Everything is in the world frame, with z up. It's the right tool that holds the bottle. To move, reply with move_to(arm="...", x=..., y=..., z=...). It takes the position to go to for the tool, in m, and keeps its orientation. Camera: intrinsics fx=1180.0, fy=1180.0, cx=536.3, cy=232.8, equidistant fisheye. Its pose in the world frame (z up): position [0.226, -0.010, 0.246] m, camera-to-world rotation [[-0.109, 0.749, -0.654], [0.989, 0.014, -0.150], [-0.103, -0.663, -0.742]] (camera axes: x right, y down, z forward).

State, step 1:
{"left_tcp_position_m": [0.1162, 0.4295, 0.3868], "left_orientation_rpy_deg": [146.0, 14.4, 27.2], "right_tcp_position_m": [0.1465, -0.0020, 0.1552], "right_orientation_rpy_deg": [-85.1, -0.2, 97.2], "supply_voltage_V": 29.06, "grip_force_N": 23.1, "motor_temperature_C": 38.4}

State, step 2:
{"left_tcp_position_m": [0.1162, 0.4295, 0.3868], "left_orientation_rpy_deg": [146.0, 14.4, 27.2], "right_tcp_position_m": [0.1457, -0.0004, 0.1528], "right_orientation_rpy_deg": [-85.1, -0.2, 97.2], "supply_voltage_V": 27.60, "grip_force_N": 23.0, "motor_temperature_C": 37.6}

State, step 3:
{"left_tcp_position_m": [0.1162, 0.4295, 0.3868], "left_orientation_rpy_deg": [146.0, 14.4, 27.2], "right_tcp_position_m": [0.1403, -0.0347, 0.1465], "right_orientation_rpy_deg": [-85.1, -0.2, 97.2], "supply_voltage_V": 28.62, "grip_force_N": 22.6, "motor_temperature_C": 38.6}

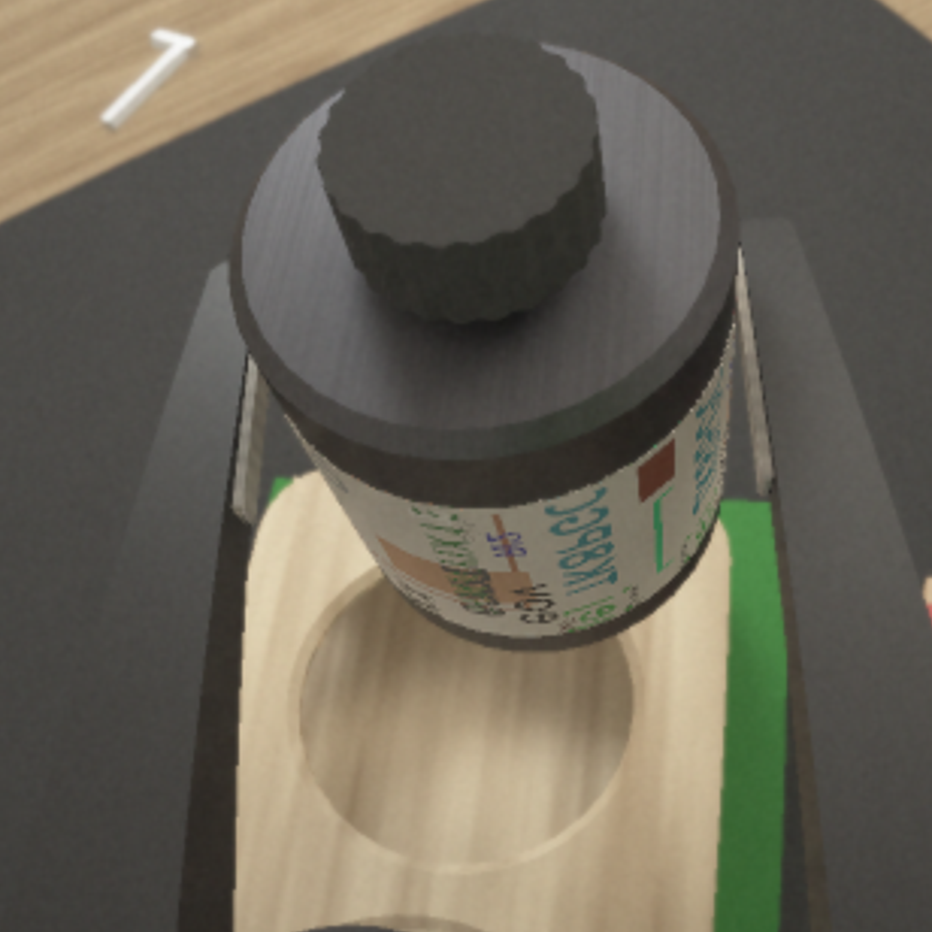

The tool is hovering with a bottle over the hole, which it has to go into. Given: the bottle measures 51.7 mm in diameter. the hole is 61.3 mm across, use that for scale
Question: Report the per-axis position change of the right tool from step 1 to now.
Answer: [-0.0062, -0.0327, -0.0087]
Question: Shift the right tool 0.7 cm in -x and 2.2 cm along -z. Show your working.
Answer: Now at [0.1403, -0.0347, 0.1465]
Move by [-0.0070, 0.0000, -0.0220]
x: 0.1403 - 0.0070 = 0.1333
y: -0.0347 + 0.0000 = -0.0347
z: 0.1465 - 0.0220 = 0.1245
So: move_to(arm="right", x=0.1333, y=-0.0347, z=0.1245)
